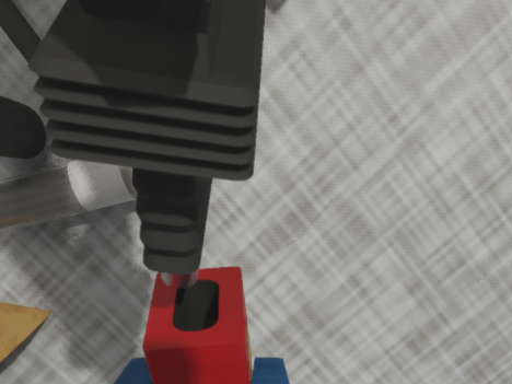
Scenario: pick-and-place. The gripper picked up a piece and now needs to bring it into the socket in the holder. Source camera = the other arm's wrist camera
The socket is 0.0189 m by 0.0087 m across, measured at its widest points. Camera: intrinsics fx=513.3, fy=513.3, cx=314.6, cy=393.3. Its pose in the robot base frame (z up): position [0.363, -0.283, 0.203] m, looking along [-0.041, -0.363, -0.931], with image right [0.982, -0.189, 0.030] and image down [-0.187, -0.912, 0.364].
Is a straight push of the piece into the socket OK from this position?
Not yet. Tilt the piece's tail end 6 degrees left and 16 degrees farther from the camera, pivoting on its tip. Turn it 5 degrees counterclockwise, as seen from its tail end. Move the piece 0.8 mm right and 2.3 mm closer to the camera. Then push it straight in.
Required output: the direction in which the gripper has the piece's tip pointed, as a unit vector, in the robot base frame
[-0.30, -0.77, -0.56]
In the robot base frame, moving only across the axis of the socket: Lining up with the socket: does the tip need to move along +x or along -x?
+x
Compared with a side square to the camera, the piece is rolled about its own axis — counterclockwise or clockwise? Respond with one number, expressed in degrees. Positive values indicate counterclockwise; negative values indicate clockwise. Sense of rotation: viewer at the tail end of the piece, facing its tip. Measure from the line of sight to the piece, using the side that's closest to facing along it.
-9
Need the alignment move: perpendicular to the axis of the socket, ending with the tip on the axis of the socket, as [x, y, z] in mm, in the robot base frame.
[1.2, -0.9, 1.9]
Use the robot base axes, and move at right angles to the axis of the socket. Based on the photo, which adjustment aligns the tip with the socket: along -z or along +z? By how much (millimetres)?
+z, 1.9 mm
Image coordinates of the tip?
(183, 258)
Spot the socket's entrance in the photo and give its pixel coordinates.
(196, 303)
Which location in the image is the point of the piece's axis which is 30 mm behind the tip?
(174, 93)
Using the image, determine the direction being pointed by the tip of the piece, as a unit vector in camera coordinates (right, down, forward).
[-0.17, 0.55, 0.82]
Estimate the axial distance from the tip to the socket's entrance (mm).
8.8 mm
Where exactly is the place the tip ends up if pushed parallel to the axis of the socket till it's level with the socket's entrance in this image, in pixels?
(191, 298)
